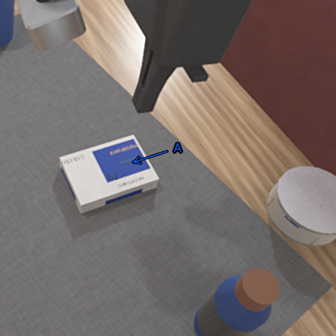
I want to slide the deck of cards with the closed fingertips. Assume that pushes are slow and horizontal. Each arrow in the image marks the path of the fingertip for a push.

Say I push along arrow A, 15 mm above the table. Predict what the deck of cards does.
It slides along with almost no turn.
